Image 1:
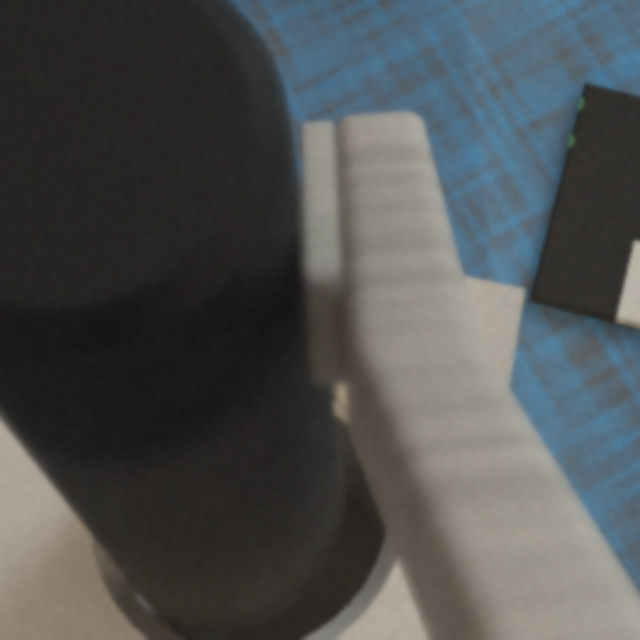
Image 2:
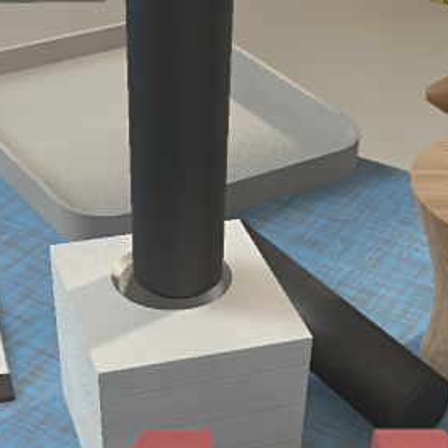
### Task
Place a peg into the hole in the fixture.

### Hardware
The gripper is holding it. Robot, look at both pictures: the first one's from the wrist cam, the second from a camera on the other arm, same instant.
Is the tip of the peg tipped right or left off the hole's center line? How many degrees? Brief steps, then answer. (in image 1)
Tip at x=230, y=510
50 mm back along its center line: x=180, y=392
If it were straight, that would be at x=180, y=390
The difference has a component of 0.3 px right
At about 12.08 px/mm, that's 0.3 / 12.08 = 0.0 mm
Its rear end leans asin(0.0 / 50) = 0° that way
So: 0 degrees

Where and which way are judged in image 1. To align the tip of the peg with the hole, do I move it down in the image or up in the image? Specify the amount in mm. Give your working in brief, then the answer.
Tip at x=230, y=510, hole at x=249, y=503
Gap along the axis ≈ 0.2 mm
Pushed straight in, it lands at x=230, y=511
Its miss has a component of 8.2 px down in the image
Scale that way ≈ 9.65 px/mm
Offset = 8.2 / 9.65 = 0.8 mm
So: 0.8 mm up
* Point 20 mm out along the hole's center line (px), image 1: x=234, y=461
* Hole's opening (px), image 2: x=171, y=275
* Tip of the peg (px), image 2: x=177, y=277
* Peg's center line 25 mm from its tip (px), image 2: x=178, y=195
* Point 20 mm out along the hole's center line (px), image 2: x=171, y=210
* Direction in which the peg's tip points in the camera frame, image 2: [-0.03, 0.71, 0.70]
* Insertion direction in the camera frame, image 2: [-0.03, 0.71, 0.70]
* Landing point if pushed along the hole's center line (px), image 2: x=177, y=278

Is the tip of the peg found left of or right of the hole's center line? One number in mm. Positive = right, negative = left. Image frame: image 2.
1.7

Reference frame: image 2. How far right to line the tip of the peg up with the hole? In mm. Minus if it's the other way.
-1.7
